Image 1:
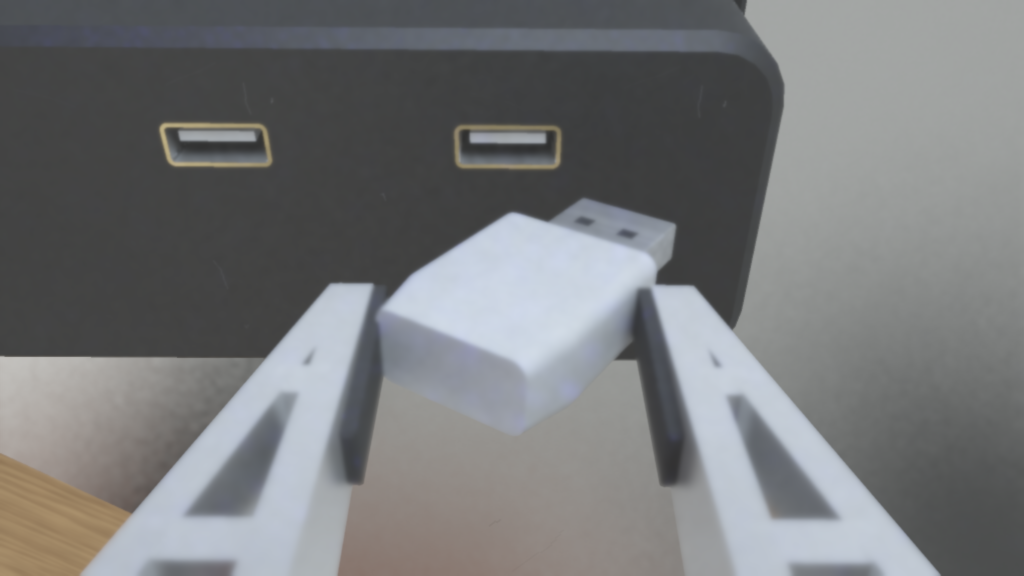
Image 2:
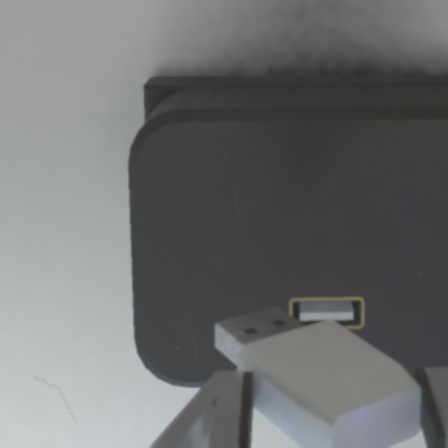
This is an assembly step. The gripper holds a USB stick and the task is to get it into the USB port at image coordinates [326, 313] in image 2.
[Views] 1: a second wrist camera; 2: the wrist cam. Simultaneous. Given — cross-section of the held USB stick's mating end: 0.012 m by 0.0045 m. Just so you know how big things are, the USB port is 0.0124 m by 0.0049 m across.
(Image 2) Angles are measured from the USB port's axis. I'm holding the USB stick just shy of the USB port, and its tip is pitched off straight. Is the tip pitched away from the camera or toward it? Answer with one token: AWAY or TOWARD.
TOWARD
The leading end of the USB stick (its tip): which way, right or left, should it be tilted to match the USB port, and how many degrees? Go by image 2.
Right, 33°
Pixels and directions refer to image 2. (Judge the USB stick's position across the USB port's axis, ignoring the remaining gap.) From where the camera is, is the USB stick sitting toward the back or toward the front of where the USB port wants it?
front
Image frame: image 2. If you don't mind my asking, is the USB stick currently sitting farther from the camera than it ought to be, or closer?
closer
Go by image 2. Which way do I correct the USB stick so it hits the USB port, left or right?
right
